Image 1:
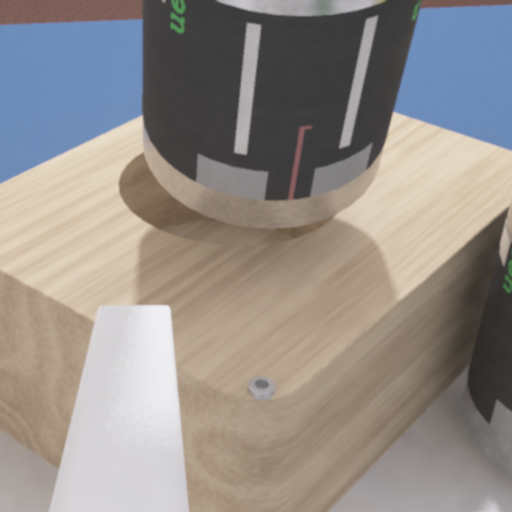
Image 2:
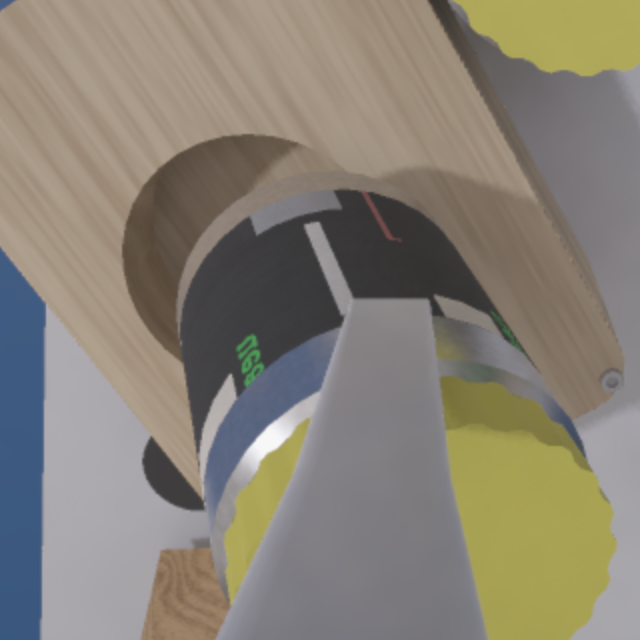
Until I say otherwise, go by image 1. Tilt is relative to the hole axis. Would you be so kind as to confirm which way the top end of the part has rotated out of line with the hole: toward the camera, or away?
Toward
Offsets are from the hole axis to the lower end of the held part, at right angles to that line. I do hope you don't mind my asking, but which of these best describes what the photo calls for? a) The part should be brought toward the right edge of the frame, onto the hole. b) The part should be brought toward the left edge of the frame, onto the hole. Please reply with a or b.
b
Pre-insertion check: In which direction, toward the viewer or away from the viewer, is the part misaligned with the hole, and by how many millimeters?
Toward the viewer, 14.2 mm
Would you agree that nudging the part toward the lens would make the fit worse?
Yes
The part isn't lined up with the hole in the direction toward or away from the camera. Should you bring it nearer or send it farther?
Farther
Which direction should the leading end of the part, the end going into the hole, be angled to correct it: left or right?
right
